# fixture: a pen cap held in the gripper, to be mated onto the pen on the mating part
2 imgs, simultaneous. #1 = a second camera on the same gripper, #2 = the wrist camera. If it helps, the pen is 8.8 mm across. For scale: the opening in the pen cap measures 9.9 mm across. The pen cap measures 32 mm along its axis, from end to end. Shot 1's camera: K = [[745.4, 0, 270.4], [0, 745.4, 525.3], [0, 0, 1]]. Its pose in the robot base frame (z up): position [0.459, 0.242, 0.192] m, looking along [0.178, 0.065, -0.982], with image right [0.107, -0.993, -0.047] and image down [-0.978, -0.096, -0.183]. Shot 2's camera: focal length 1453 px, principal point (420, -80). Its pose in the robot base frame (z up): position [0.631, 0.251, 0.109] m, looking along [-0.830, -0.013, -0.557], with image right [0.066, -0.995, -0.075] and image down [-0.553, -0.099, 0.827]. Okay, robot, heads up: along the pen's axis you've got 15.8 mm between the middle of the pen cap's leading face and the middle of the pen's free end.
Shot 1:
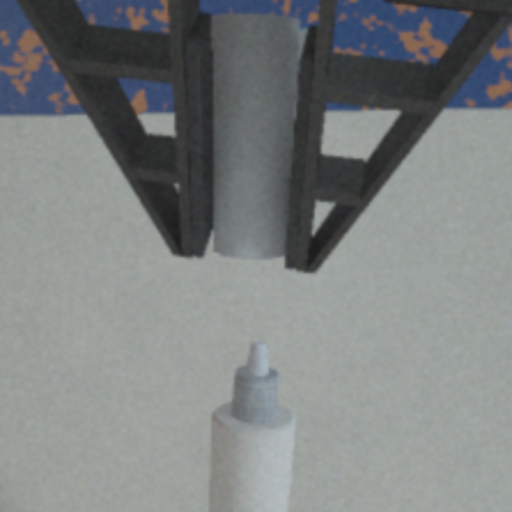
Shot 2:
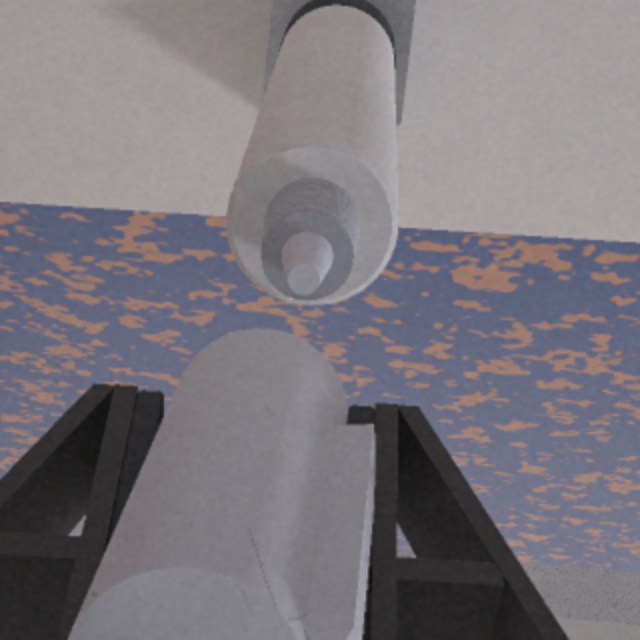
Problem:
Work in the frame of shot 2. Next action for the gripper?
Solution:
Swing the pen cap's rear end 2.3° to the right, pivoting on its leading end. Move the pen cap 1.5 mm to the right and 4.1 mm toward the viewer. Then slide it straight on.
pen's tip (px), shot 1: (258, 342)
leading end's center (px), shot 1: (251, 253)
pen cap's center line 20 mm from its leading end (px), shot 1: (254, 113)
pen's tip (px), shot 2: (303, 279)
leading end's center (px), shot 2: (261, 411)
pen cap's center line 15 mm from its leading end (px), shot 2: (231, 516)
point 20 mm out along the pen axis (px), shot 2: (287, 386)
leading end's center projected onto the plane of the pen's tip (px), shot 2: (277, 323)
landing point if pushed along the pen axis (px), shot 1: (245, 348)
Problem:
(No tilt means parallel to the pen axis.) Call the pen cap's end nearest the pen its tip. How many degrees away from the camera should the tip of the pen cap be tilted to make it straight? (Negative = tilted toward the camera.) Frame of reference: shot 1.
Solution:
1.5°
